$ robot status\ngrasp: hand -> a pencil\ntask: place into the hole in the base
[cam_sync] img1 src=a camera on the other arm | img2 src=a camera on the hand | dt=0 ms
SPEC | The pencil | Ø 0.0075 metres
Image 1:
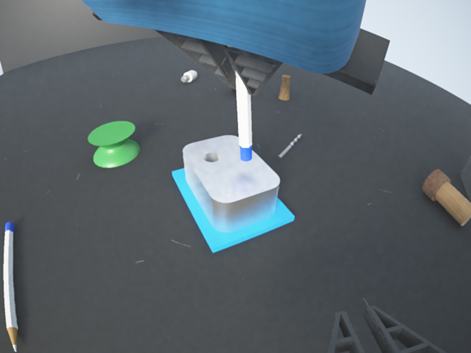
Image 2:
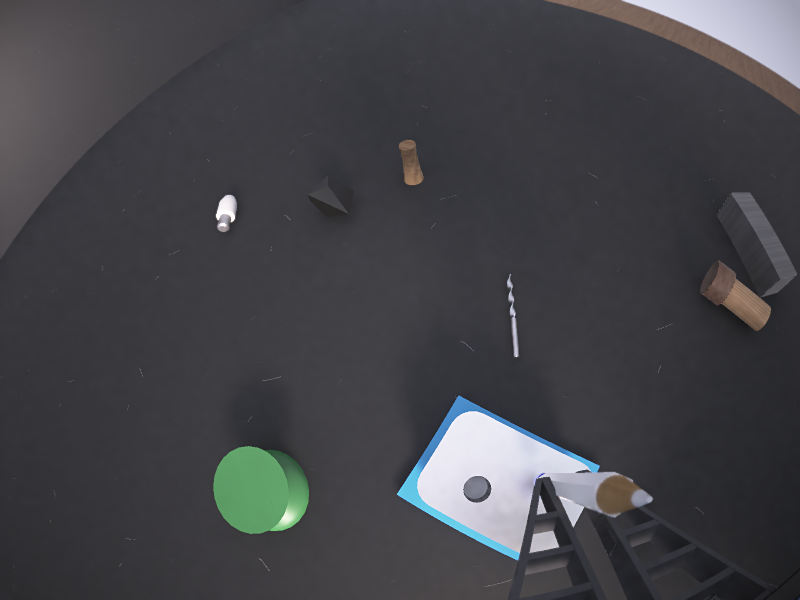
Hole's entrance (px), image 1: (211, 157)
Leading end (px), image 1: (246, 159)
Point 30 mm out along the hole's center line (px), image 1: (210, 117)
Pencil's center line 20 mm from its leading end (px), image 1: (245, 130)
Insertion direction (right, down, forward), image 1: [-0.02, 0.79, 0.62]
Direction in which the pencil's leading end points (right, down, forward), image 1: [0.05, 0.81, 0.58]
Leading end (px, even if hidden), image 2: (542, 481)
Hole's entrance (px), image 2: (477, 489)
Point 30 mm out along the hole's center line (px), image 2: (480, 492)
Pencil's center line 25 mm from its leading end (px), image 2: (551, 483)
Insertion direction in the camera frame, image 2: [0.17, 0.48, 0.86]
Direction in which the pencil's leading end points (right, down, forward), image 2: [0.25, 0.47, 0.85]
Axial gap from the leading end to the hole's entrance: 7.4 mm
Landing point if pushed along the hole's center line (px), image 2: (538, 481)
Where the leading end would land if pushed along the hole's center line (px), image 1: (245, 168)

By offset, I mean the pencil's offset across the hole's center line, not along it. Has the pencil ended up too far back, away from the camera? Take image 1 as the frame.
No

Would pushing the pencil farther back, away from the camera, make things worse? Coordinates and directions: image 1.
No

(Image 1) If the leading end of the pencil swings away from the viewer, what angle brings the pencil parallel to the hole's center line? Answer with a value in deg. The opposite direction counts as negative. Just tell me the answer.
2.4

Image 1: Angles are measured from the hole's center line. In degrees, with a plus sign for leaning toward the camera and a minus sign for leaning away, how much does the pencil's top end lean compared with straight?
-2.4°

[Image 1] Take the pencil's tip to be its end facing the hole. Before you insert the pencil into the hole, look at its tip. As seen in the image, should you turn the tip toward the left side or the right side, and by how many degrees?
The left side, 4.3 degrees

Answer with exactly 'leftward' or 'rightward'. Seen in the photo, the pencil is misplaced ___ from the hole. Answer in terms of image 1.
rightward

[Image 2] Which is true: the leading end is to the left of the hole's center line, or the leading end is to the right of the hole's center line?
Right

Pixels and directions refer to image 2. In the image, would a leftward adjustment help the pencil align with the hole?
Yes
